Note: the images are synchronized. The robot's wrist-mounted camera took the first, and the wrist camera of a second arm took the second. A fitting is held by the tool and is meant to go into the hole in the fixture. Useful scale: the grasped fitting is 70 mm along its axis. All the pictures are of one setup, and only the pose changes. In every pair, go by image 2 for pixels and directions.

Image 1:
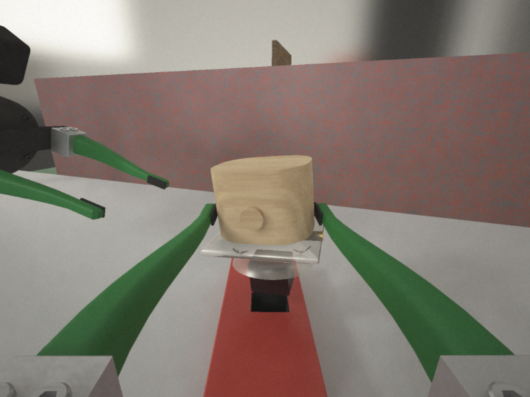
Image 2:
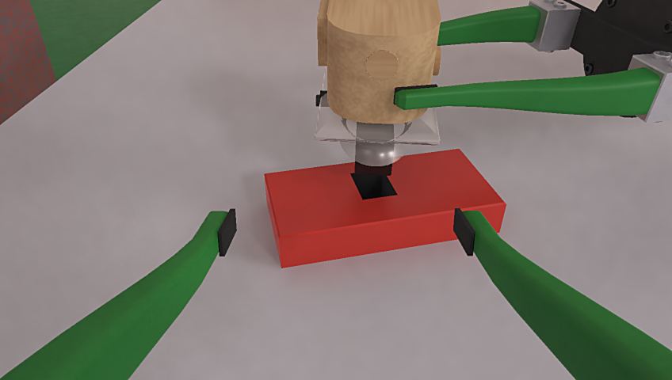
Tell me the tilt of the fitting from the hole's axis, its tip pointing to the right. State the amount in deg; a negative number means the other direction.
-1
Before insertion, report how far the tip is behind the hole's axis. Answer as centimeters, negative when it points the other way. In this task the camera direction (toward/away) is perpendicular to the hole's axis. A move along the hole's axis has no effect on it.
0.19
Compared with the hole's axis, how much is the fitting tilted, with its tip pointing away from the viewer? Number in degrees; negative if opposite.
6
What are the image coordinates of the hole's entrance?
[373, 183]
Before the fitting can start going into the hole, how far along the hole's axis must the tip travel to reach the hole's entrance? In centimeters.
1.13 cm

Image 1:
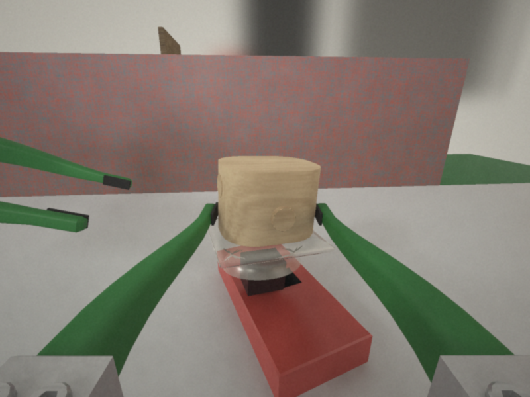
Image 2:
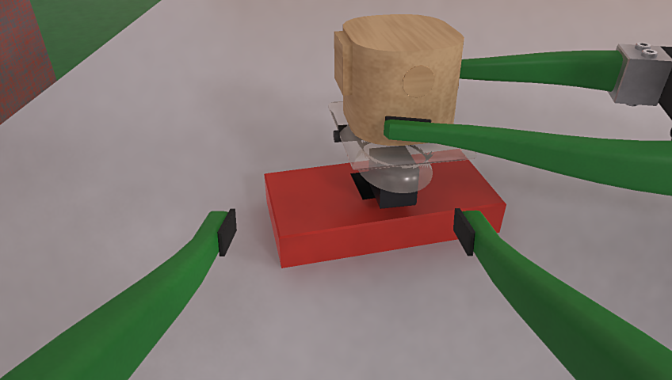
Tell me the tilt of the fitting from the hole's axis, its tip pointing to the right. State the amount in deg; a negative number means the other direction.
1
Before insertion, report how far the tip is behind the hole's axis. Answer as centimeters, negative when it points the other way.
-1.17
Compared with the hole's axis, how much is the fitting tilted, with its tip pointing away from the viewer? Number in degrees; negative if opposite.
-3
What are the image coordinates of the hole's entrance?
[373, 183]
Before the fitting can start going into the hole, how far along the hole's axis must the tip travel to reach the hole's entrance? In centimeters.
0.33 cm

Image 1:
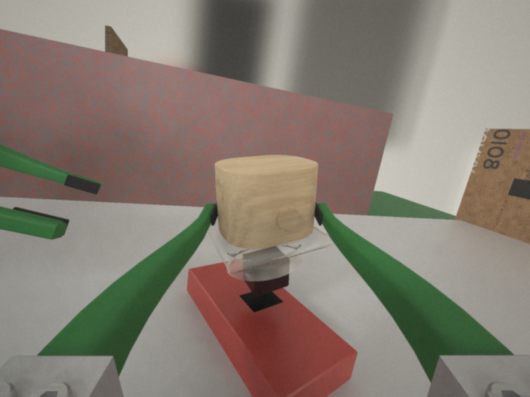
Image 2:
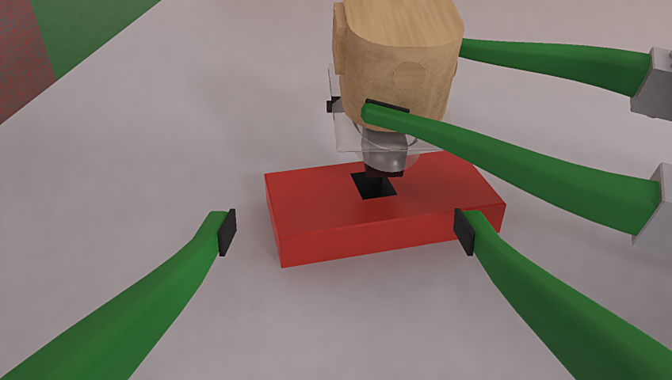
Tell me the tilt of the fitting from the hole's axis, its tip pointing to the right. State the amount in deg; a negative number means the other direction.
-3
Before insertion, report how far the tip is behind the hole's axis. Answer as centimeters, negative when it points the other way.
-0.01
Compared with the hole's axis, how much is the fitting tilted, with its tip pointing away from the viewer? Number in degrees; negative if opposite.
10
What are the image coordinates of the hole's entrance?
[373, 183]
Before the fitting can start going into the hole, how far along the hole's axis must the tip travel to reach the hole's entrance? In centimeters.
1.23 cm

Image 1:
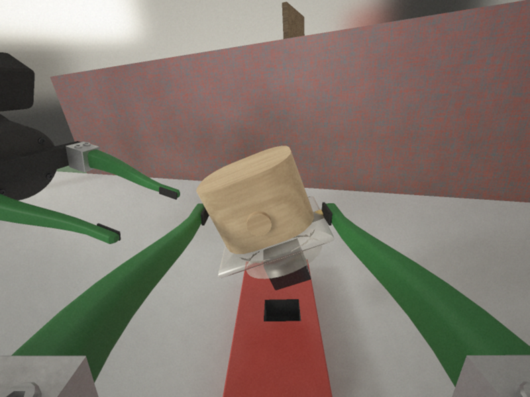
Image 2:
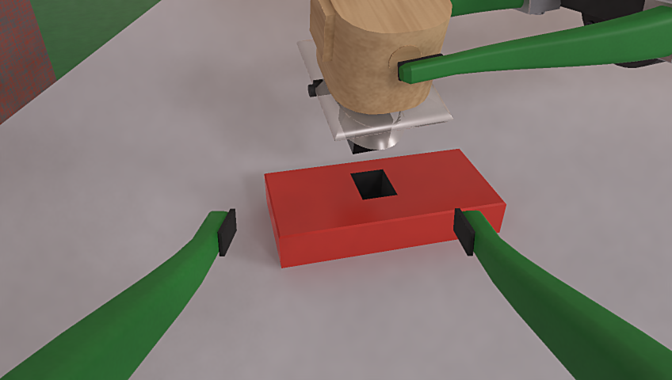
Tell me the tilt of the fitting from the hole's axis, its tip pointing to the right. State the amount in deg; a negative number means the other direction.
-5
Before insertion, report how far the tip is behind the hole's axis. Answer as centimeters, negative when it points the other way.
0.54
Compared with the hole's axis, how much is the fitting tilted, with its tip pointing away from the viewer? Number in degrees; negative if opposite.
17
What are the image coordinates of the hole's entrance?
[373, 183]
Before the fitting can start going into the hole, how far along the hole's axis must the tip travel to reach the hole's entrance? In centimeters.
2.22 cm

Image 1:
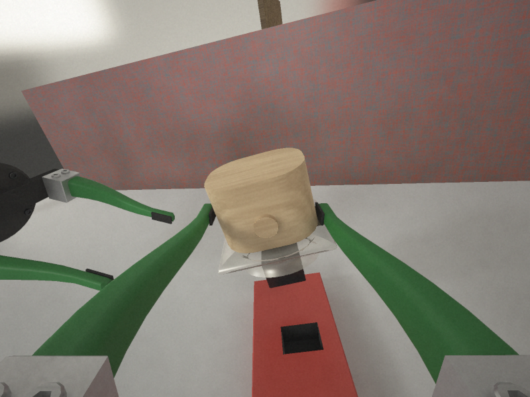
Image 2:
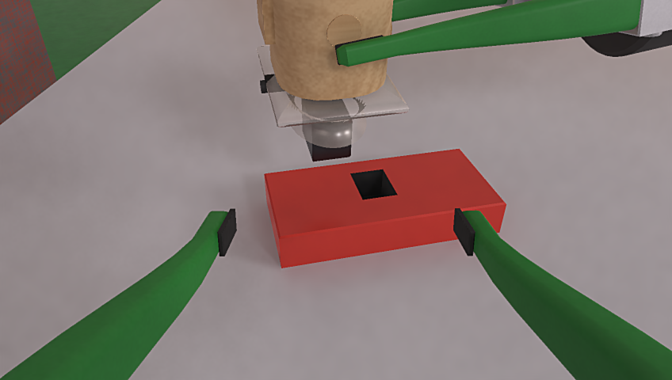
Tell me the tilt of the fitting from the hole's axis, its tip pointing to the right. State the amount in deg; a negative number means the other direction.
-1
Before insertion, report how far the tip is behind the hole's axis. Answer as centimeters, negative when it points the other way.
-0.85
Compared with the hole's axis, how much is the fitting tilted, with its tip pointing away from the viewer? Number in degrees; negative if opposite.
6
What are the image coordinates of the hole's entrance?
[373, 183]
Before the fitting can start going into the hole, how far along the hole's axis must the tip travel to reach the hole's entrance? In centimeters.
2.50 cm
